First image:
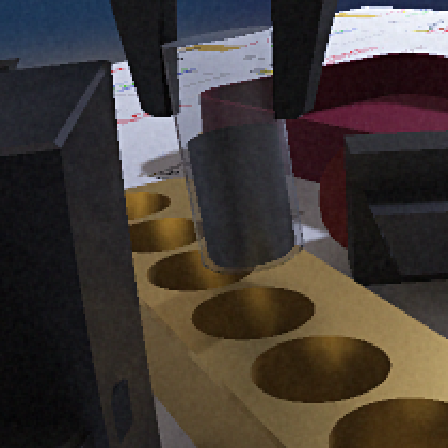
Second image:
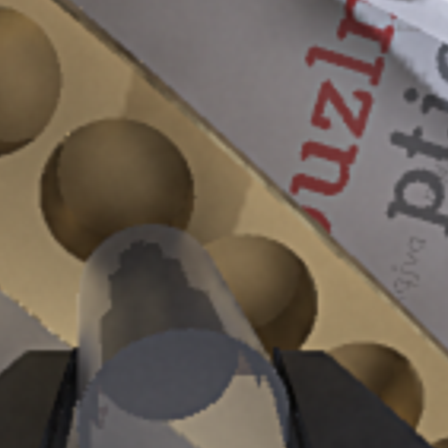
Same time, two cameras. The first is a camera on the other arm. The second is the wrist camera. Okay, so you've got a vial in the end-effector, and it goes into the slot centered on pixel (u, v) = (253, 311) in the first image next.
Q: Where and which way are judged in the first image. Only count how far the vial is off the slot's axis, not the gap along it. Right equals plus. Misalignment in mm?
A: 1.1 mm
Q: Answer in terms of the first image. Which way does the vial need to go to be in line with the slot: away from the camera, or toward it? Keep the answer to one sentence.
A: It needs to go toward the camera.
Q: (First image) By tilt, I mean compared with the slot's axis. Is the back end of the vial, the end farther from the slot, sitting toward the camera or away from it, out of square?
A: Away from it
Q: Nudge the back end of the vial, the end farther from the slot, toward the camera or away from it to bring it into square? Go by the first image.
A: Toward the camera
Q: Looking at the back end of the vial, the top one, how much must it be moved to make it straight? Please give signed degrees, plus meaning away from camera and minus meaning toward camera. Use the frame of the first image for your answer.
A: -3°
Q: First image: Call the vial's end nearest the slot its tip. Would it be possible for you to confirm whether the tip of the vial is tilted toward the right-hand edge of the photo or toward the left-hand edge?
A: It is tilted toward the right-hand edge.
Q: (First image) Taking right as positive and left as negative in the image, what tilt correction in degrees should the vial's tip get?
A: -6°
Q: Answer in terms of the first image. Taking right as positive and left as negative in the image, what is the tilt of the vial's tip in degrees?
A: 6°
